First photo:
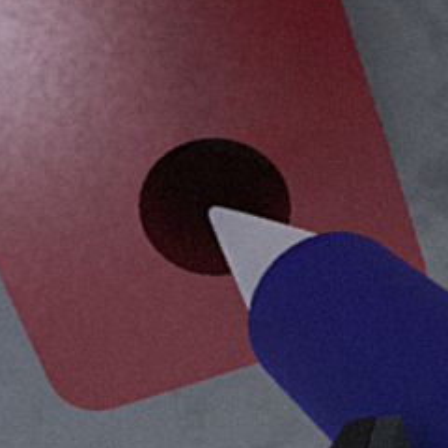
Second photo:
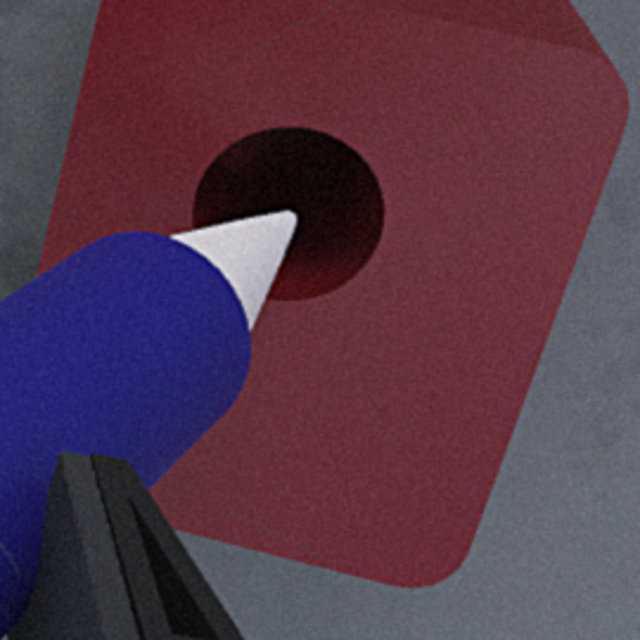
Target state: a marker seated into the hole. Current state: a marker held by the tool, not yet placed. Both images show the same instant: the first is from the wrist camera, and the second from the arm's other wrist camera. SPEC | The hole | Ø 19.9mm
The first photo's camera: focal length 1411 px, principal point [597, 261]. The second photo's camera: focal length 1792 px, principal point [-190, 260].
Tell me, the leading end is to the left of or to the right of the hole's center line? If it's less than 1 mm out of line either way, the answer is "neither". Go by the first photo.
neither
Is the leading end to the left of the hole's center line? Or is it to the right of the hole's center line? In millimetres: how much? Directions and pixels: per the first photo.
0 mm
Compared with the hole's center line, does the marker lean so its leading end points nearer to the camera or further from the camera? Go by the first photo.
Further
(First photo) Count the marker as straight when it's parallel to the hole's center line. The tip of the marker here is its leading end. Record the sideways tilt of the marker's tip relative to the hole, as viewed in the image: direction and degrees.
Left, 17°
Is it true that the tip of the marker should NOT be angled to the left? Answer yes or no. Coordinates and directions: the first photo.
yes
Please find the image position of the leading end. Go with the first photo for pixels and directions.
[215, 213]
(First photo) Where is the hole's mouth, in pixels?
[215, 208]
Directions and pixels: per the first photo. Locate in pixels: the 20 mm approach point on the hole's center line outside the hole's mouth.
[213, 265]
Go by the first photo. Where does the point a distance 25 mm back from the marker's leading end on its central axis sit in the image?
[278, 267]
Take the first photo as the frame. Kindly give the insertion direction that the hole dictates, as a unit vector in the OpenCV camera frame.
[-0.23, -0.38, 0.90]
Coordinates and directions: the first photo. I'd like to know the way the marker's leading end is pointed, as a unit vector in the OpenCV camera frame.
[-0.52, -0.29, 0.81]
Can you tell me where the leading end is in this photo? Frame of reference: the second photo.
[288, 220]
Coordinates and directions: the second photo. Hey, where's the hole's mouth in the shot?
[287, 215]
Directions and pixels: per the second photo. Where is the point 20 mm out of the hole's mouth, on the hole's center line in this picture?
[290, 286]
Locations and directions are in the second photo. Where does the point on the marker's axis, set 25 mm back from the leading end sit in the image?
[210, 282]
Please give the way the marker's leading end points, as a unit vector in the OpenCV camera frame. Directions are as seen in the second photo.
[0.51, -0.26, 0.82]
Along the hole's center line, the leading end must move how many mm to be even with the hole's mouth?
2 mm
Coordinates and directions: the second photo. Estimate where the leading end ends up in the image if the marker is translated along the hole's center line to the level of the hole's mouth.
[287, 214]
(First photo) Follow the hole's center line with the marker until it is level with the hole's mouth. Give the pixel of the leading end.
[216, 209]
